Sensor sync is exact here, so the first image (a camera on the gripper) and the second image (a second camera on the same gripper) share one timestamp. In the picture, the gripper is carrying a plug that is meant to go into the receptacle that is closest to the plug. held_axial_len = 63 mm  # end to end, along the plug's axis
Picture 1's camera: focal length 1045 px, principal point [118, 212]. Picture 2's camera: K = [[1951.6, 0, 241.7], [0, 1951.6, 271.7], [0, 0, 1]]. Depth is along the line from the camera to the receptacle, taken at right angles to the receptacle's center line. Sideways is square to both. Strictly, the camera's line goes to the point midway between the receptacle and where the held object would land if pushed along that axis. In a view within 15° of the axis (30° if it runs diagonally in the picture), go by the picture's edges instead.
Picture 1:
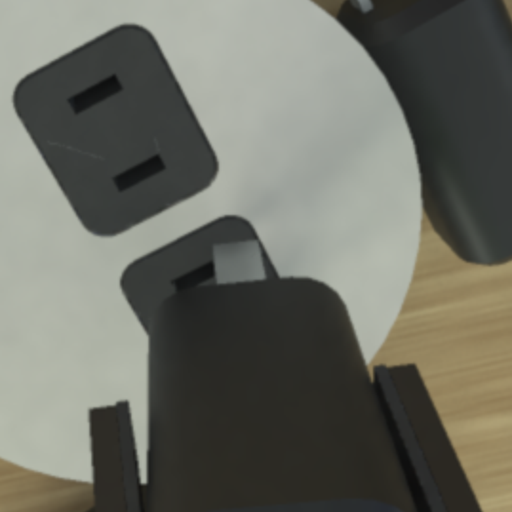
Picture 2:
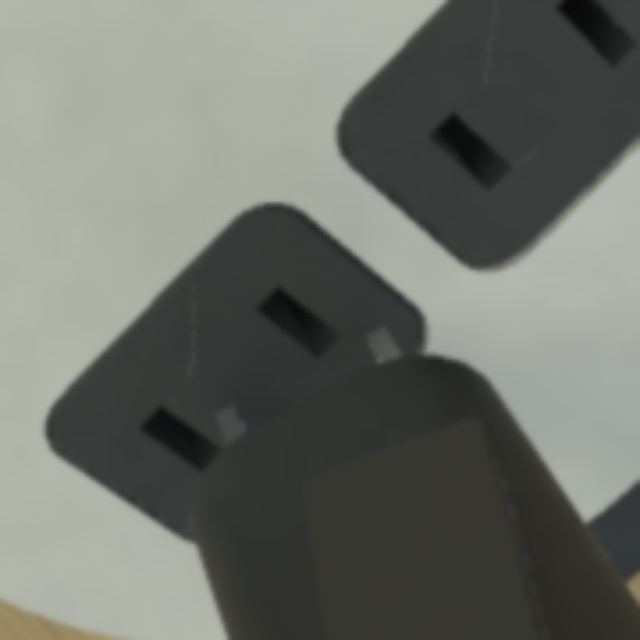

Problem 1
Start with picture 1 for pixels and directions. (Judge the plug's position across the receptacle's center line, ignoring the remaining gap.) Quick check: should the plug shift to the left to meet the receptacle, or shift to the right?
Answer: It should shift to the left.
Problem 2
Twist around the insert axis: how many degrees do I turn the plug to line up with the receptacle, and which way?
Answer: 20°, counterclockwise
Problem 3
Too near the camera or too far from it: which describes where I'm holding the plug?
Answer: Too near the camera.
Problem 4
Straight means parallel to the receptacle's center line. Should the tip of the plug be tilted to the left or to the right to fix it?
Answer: The tip should be tilted to the left.
